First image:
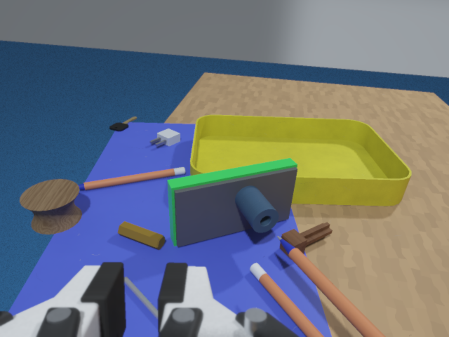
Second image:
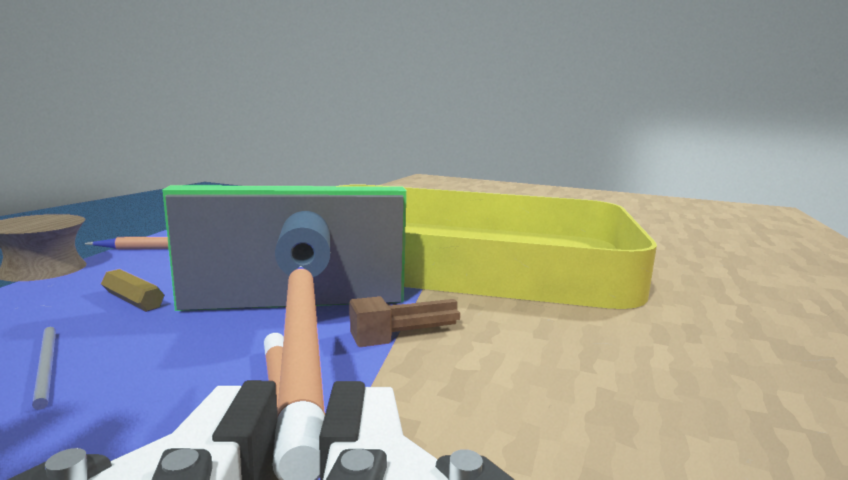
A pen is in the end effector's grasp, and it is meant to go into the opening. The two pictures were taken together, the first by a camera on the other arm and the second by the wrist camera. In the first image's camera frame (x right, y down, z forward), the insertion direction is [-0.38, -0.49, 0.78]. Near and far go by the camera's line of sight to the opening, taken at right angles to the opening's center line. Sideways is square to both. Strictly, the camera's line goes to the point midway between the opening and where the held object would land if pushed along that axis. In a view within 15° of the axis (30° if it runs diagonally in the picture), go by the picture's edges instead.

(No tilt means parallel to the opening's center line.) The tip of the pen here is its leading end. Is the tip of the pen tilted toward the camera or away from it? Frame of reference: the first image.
away
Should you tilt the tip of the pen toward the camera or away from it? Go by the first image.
toward
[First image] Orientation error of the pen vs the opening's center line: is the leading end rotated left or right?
Left
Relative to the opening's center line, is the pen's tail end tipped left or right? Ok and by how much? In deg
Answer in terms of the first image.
Right, 5°
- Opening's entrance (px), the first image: x=265, y=221
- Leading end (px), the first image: x=277, y=236
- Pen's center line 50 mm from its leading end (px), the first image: x=317, y=277
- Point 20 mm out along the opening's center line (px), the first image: x=277, y=236
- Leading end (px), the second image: x=300, y=267
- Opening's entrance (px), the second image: x=302, y=253
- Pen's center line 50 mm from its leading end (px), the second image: x=300, y=301
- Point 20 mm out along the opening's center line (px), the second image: x=300, y=267
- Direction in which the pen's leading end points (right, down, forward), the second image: [-0.23, -0.19, 0.95]
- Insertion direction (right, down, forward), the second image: [-0.18, -0.26, 0.95]
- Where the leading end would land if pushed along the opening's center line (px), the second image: x=302, y=253
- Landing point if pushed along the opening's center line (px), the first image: x=265, y=221
